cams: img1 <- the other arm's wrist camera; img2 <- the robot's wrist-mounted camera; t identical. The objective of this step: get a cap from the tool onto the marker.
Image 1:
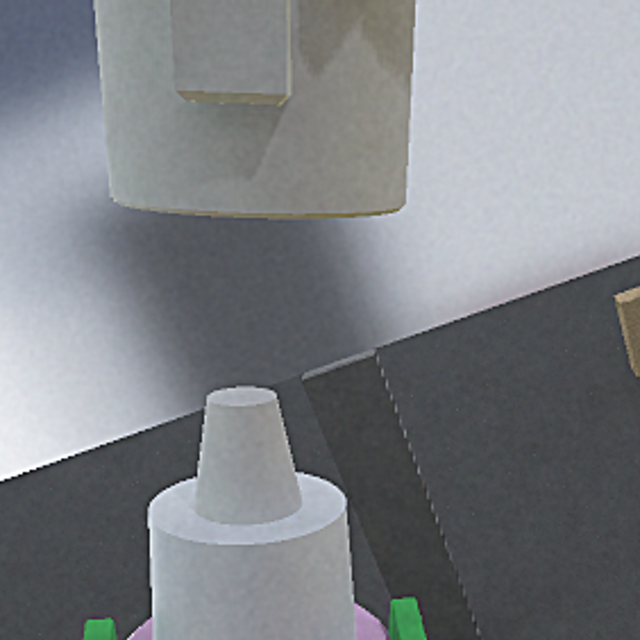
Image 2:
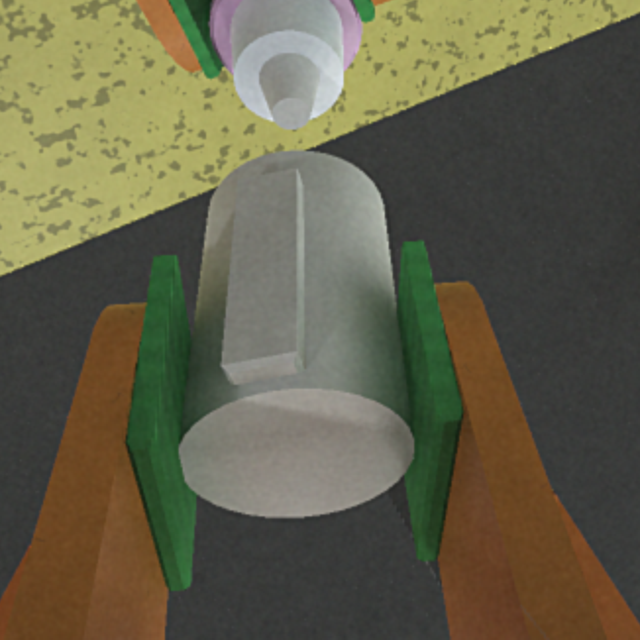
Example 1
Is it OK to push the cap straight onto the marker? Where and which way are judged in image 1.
No. Shift the cap 2.0 mm left and 5.7 mm towards the camera. Then guide it straight on.
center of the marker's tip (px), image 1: (241,396)
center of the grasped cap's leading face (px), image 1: (260,203)
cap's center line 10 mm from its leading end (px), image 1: (258,35)
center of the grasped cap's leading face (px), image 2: (297,217)
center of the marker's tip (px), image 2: (291,114)
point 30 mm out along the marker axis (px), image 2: (301,303)
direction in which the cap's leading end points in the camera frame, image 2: [-0.11, -0.63, 0.77]
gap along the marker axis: 11.8 mm
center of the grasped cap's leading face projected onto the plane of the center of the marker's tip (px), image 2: (294,153)
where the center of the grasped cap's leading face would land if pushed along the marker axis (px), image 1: (268,374)
